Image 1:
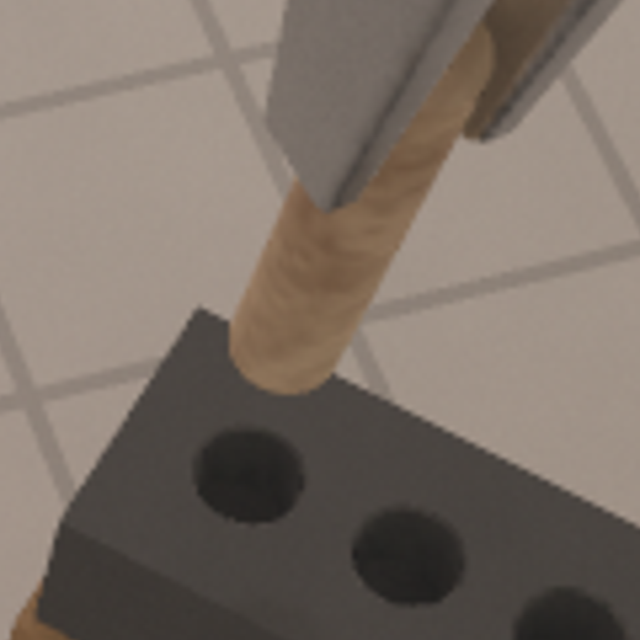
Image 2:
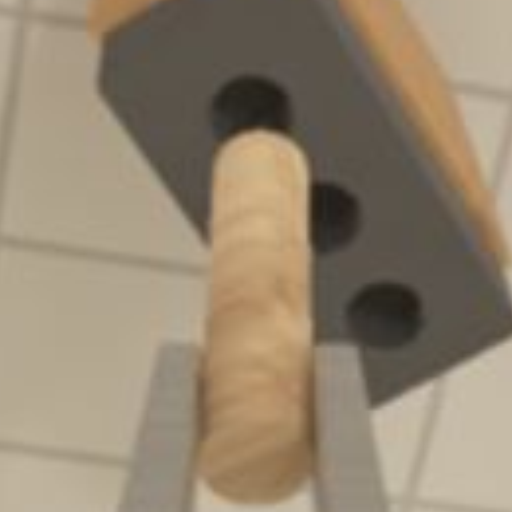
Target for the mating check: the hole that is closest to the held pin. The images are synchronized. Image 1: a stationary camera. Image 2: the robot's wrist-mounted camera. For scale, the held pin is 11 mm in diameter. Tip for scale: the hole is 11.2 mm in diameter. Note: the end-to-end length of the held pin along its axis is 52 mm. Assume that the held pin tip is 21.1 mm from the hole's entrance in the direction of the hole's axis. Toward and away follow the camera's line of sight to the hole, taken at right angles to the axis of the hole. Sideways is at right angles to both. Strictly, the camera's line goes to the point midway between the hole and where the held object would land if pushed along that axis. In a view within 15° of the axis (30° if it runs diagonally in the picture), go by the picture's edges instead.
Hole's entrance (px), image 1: x=249, y=474
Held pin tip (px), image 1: x=284, y=342
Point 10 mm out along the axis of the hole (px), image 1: x=268, y=421
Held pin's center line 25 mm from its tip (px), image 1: x=347, y=213
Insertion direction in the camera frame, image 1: [-0.02, 0.43, 0.90]
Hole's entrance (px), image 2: x=251, y=116
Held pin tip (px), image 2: x=260, y=171
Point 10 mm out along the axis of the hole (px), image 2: x=253, y=148
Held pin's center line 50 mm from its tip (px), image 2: x=255, y=451
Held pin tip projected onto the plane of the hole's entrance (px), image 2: x=254, y=102
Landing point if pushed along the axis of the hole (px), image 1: x=243, y=458

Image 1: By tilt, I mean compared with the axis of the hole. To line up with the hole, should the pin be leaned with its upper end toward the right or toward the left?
Its upper end should be leaned toward the left.

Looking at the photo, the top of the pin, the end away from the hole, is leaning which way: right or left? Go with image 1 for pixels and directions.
right

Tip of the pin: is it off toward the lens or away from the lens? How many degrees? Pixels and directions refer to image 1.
Away from the lens, 6°

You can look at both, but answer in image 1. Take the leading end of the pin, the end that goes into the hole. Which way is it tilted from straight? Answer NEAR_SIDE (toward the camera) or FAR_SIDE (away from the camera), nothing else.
FAR_SIDE
